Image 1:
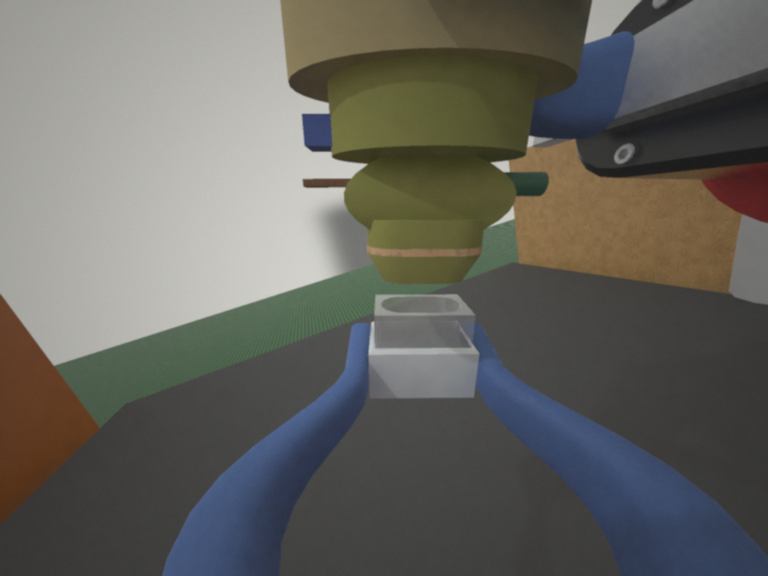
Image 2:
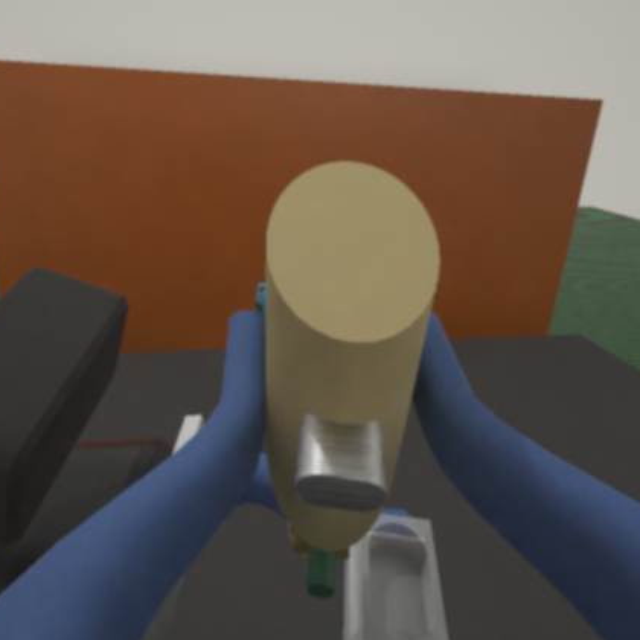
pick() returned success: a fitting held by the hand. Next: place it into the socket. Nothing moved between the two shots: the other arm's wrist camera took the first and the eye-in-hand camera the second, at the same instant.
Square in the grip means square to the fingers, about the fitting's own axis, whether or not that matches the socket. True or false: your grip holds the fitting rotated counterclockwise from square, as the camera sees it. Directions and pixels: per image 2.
False
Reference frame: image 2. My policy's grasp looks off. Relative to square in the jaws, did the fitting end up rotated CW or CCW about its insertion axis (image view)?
CW
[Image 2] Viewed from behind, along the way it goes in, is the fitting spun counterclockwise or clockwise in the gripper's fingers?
clockwise
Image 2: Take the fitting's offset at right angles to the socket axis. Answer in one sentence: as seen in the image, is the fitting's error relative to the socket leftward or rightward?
Its error is leftward.
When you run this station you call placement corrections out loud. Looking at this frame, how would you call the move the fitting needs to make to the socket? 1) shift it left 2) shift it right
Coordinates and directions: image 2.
2
